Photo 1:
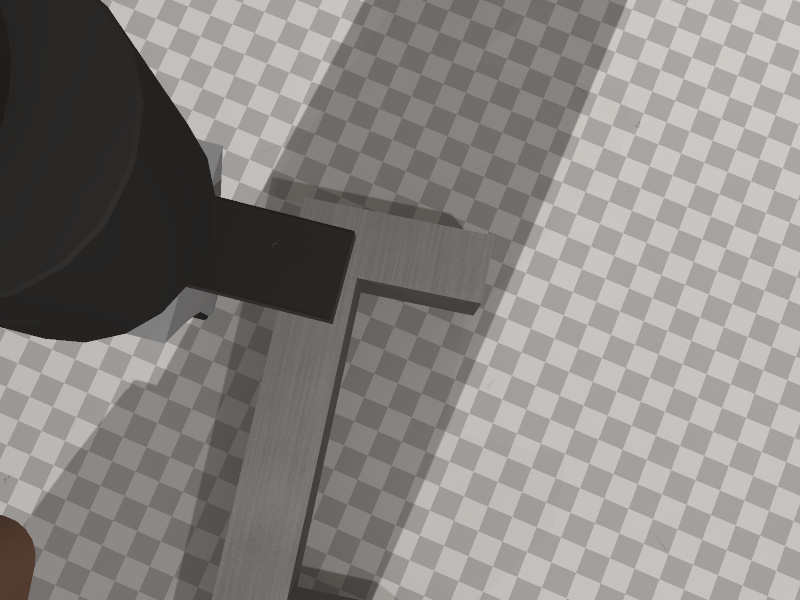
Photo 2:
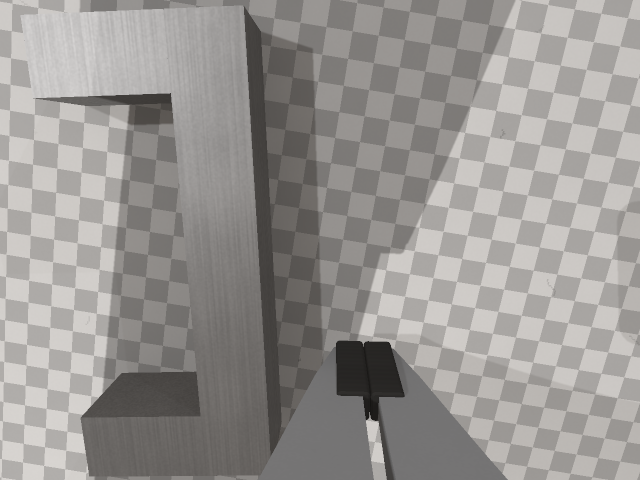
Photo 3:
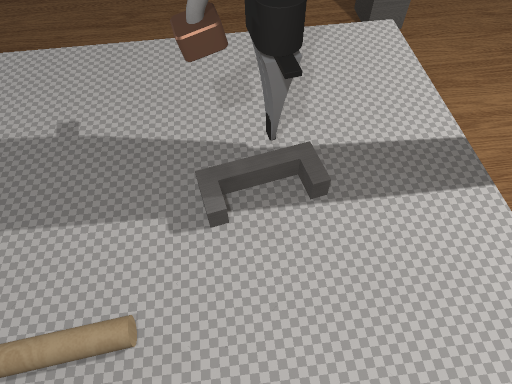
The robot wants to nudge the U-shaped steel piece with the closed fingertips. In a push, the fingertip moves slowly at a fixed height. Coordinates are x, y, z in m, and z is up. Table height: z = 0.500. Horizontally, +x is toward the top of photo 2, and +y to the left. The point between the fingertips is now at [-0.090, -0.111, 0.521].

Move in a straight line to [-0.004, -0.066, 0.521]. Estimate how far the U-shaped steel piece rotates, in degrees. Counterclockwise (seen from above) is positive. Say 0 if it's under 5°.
12

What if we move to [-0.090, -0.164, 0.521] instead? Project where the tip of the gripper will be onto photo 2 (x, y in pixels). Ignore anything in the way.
[539, 354]

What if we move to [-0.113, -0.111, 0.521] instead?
[361, 421]

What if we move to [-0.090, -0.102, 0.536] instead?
[333, 374]
